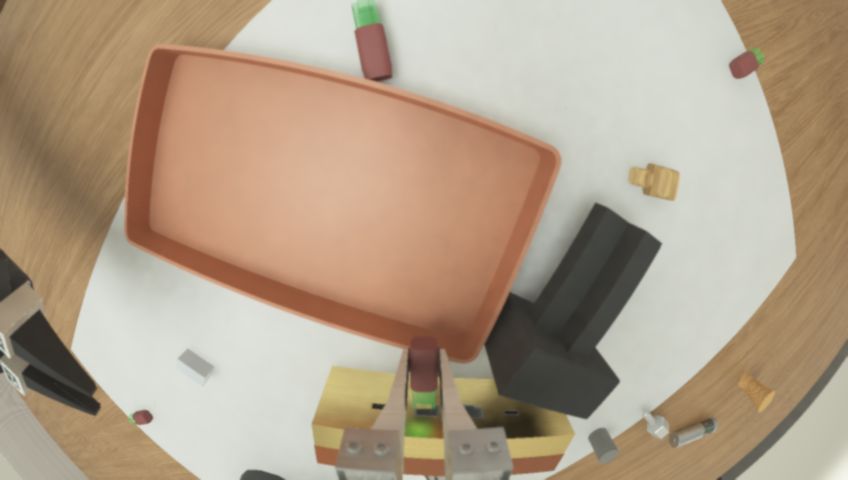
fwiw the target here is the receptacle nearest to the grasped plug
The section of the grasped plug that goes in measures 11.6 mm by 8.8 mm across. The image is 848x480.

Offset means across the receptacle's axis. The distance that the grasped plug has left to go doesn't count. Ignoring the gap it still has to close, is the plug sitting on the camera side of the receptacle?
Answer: Yes
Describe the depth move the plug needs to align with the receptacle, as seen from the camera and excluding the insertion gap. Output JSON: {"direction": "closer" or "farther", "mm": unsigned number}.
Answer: {"direction": "farther", "mm": 2.4}
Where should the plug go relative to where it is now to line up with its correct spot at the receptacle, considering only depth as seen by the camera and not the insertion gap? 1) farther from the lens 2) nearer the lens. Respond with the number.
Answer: 1
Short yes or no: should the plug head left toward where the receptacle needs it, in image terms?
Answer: No
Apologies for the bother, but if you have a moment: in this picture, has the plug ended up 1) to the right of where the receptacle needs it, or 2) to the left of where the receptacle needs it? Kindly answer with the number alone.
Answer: 2
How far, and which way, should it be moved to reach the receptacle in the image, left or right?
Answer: 2.4 mm right
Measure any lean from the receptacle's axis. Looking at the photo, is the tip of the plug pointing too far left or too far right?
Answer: It's pointing too far right.
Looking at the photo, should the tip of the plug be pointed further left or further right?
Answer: It should be pointed further left.
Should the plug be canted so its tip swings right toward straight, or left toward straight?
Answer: Left
